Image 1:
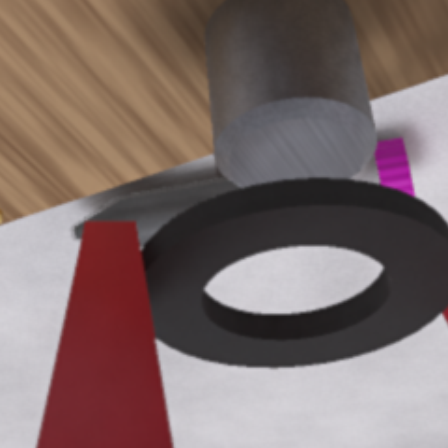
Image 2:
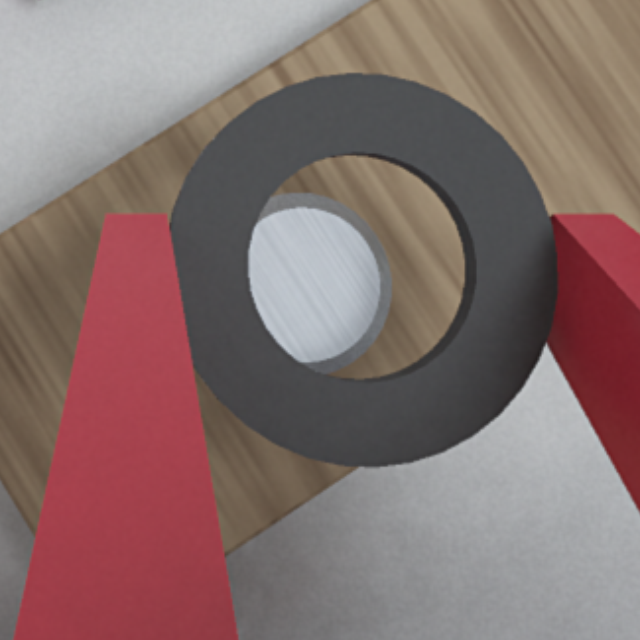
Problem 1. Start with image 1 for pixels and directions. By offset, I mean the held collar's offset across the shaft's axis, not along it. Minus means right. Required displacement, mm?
-3 mm
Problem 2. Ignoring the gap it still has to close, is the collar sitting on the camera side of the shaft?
No
